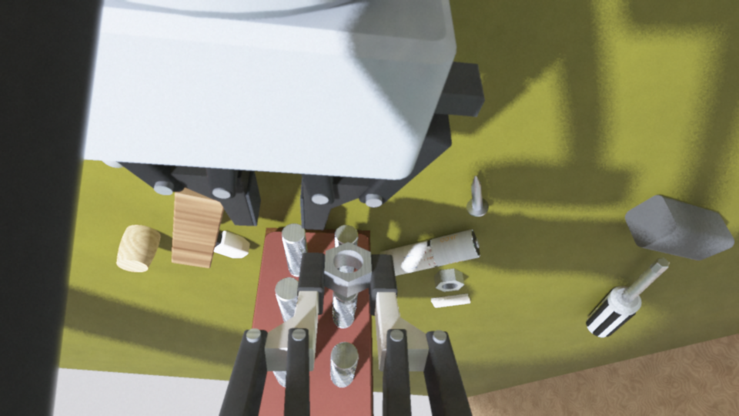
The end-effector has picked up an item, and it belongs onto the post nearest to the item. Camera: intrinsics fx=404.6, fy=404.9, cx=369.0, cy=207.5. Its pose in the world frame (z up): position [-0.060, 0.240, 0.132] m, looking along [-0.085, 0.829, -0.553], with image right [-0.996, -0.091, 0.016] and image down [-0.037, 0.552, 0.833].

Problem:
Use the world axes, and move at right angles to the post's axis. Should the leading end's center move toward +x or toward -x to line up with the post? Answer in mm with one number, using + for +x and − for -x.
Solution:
0.0
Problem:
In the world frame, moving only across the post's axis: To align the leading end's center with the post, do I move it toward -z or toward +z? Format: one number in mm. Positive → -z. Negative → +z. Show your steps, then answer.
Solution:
Move to the right ≈ 0.0 mm, along [-1.00, -0.01, 0.06]
Move further from the camera ≈ 0.2 mm, along [-0.06, 0.00, -1.00]
z: 0.0 × 0.06 + 0.2 × -1.0 = -0.2 mm
=> 0.2
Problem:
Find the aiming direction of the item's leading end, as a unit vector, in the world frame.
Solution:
[0.00, 0.96, 0.27]
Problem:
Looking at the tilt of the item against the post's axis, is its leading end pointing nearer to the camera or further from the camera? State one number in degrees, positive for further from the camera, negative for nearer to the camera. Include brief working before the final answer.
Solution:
If it were straight, the item would be seen about 24° from end-on
It's seen about 39° from end-on
Its tail end leans 39 - 24 = 15° further from the camera, so its leading end points nearer to the camera
=> -15
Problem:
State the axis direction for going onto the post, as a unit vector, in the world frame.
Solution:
[-0.01, 1.00, 0.00]
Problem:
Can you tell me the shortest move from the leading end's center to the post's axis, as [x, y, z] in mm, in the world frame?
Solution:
[0.0, 0.0, -0.2]
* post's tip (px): (345, 289)
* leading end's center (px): (347, 276)
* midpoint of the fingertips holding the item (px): (347, 266)
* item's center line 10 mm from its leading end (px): (348, 261)
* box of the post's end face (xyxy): [333, 278, 358, 301]
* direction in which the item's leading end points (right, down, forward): [-0.09, 0.75, 0.65]
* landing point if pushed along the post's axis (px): (345, 290)
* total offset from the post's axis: 0.2 mm
